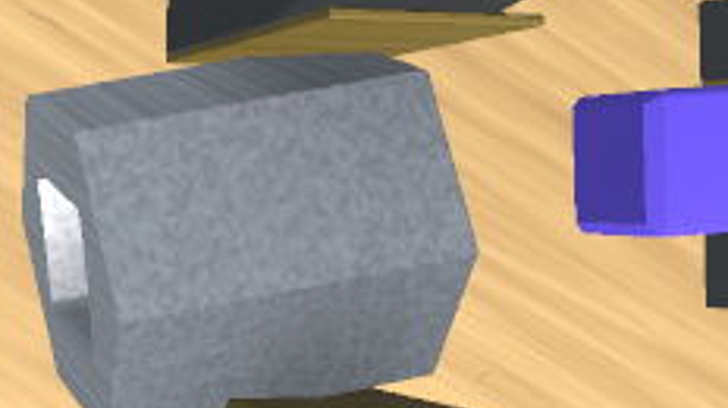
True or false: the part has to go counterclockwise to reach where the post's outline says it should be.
True.

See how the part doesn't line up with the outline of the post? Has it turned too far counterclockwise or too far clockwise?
clockwise

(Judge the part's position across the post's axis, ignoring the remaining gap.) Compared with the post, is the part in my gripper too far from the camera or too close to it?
It's too close to the camera.

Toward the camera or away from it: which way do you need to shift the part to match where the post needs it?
Away

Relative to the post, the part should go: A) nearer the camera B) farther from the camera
B

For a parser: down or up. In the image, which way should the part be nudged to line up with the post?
up

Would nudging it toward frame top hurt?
No

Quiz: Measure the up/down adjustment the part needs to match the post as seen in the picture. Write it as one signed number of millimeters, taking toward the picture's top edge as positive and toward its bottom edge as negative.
+1.9 mm

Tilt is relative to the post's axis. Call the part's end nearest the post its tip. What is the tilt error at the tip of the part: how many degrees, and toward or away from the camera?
2° toward the camera

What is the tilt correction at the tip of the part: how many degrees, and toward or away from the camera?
2° away from the camera

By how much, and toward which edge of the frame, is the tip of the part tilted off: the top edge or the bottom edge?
6° toward the top edge

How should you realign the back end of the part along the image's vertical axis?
Tilt it up

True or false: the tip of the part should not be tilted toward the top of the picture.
True
